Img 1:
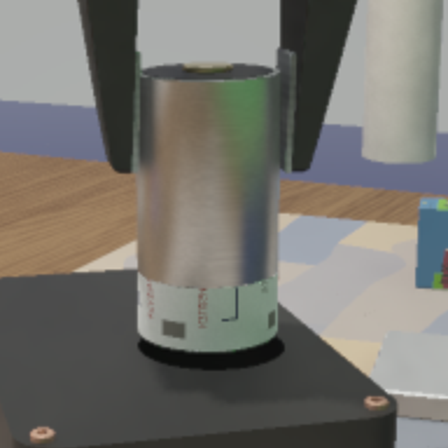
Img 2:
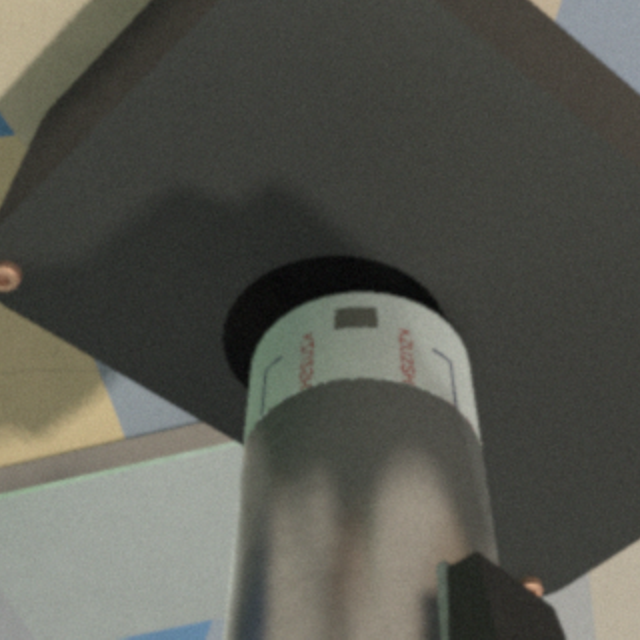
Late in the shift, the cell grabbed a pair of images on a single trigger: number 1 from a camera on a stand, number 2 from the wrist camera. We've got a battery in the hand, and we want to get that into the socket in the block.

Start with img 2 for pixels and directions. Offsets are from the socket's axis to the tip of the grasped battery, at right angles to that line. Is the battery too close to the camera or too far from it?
Too far
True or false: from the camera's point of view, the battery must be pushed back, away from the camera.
False
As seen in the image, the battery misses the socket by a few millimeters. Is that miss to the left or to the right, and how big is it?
To the right, 4 mm
